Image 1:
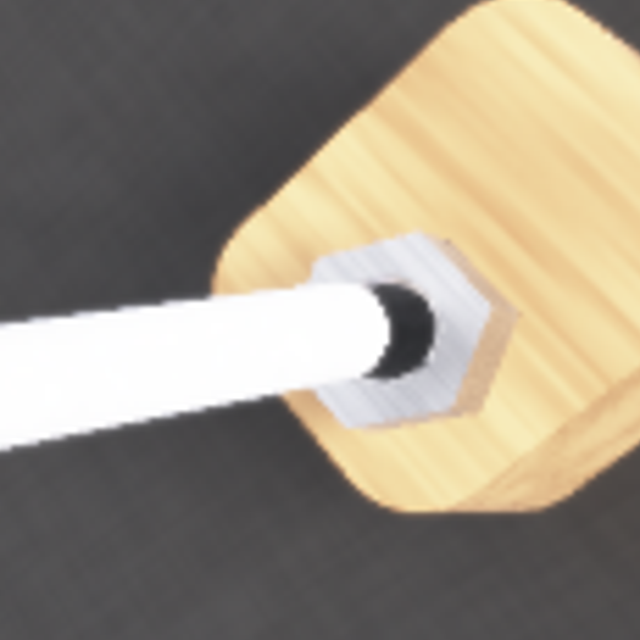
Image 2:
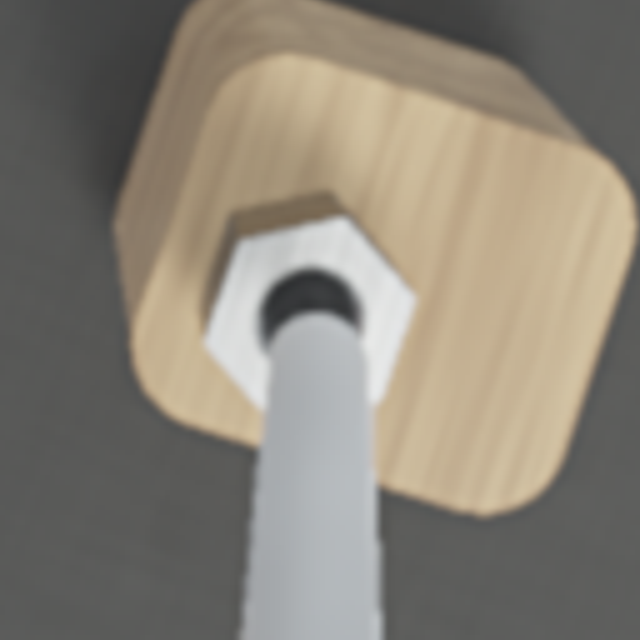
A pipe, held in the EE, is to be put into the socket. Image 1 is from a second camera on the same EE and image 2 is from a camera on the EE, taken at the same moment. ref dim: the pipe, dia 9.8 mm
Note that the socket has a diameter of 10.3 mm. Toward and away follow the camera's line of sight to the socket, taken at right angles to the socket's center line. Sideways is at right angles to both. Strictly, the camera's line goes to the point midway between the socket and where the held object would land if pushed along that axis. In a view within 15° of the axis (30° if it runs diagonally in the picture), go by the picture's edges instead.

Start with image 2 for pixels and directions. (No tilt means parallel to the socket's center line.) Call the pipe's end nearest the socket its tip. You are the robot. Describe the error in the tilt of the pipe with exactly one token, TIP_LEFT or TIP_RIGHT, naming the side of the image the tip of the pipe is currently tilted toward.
TIP_RIGHT
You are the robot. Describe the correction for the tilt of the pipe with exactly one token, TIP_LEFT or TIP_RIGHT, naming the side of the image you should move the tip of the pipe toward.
TIP_LEFT
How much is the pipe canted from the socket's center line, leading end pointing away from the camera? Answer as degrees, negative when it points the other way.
+4
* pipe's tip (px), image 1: (339, 331)
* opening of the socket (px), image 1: (382, 331)
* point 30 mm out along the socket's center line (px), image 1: (254, 306)
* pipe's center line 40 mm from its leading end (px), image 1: (102, 369)
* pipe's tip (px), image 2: (318, 366)
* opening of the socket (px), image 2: (310, 321)
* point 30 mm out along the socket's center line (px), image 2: (369, 474)
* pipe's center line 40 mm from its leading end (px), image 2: (312, 608)
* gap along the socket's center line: 9.9 mm
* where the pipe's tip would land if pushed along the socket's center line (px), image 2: (302, 321)
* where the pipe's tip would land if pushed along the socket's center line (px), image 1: (378, 338)
